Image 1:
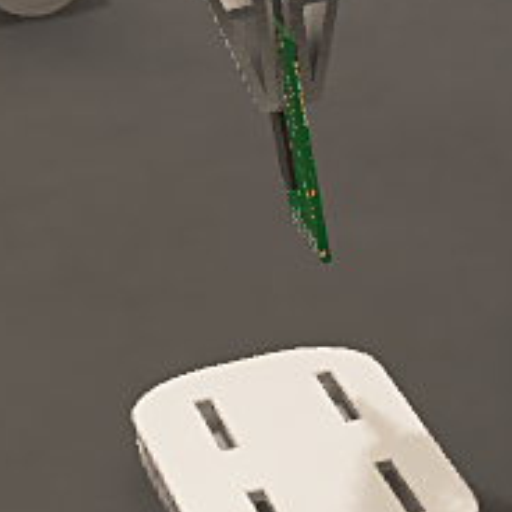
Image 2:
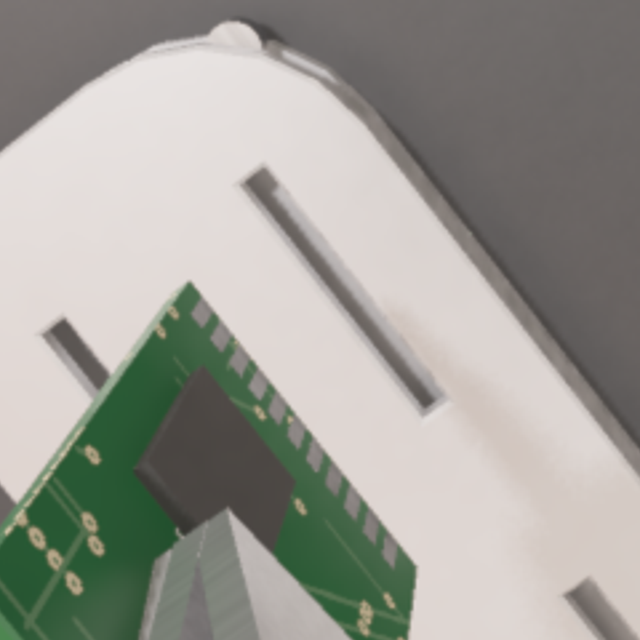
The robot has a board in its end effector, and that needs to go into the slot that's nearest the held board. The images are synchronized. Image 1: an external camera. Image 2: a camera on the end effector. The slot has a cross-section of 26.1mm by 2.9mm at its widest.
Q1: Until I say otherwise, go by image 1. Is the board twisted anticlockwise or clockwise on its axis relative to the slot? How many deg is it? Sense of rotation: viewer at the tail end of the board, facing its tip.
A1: 0°

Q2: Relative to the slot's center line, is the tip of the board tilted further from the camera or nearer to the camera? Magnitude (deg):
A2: 0°

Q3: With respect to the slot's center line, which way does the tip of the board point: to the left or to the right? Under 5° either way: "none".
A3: none
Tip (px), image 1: [311, 241]
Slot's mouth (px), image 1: [338, 394]
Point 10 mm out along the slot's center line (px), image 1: [329, 343]
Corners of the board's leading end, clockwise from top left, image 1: [292, 222], [300, 220], [331, 262], [322, 264]
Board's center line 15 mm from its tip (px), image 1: [297, 160]
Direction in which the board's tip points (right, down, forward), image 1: [0.12, 0.84, 0.53]
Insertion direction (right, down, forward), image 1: [0.12, 0.84, 0.53]
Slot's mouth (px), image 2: [343, 294]
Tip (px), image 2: [295, 429]
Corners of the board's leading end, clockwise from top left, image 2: [172, 292], [190, 278], [418, 565], [399, 578]
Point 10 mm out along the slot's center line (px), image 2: [330, 333]
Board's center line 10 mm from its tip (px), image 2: [271, 496]
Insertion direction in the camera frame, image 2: [0.11, -0.15, 0.98]
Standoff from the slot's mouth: 29.1 mm
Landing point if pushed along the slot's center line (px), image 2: [343, 294]
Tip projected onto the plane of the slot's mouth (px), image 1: [338, 394]
